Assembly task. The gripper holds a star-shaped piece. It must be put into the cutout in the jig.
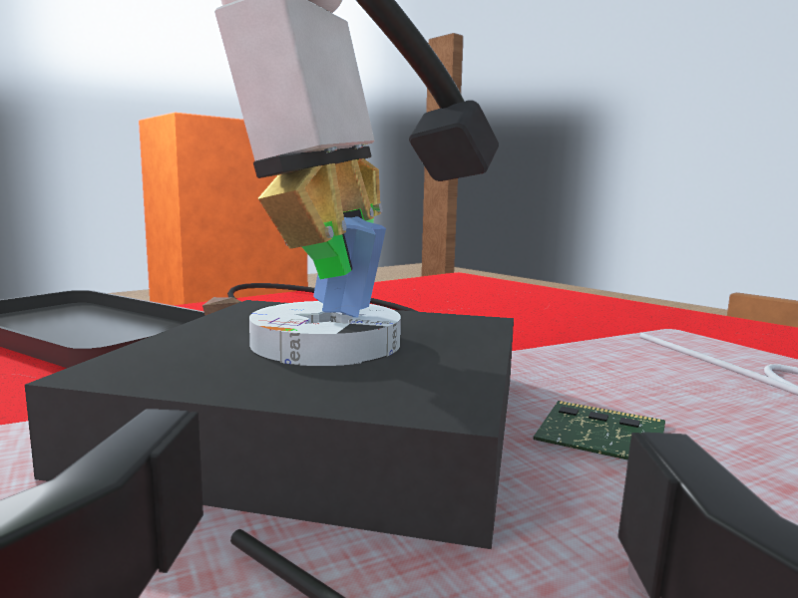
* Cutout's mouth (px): [329, 316]
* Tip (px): [340, 307]
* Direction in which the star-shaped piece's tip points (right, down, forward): [-0.22, 0.92, 0.33]
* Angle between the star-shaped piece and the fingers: 26 degrees
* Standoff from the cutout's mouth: 4.0 mm
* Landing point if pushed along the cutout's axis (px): [340, 315]
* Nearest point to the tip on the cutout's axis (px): [329, 308]
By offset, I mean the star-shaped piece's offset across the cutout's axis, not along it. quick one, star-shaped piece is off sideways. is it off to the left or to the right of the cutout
to the right
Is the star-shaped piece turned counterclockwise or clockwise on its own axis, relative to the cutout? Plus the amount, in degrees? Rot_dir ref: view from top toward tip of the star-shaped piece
1 degree clockwise
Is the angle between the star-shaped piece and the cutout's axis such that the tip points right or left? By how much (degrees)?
10 degrees left
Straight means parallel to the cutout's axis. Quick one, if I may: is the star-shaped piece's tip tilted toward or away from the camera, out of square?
Away
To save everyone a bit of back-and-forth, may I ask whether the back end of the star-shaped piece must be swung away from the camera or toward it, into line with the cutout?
Away
